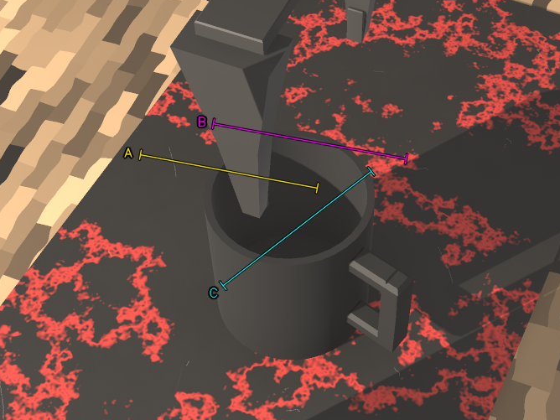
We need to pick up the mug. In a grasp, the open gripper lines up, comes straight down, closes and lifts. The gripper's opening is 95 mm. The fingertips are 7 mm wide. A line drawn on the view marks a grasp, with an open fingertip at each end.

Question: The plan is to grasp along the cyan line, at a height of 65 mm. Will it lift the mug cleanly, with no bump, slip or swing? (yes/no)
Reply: yes
